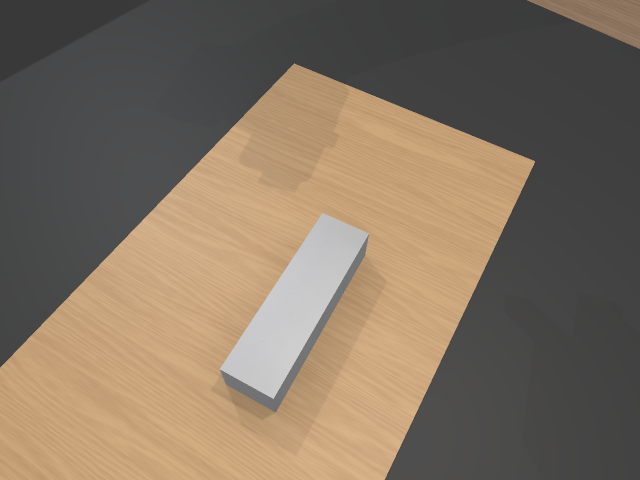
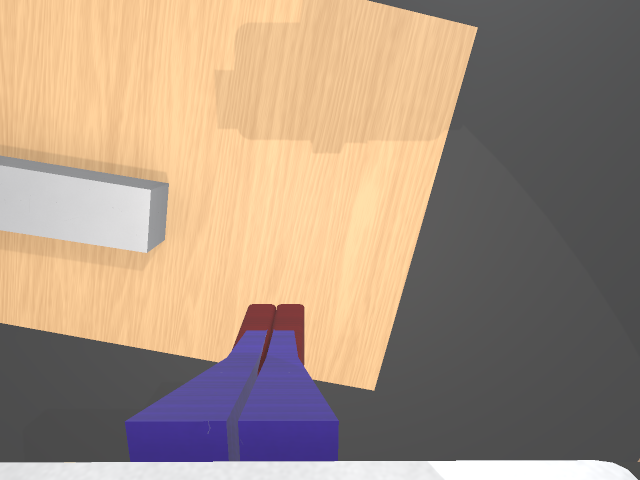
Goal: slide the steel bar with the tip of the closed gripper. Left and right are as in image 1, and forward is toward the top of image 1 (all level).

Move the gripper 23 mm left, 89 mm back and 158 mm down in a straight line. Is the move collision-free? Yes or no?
No
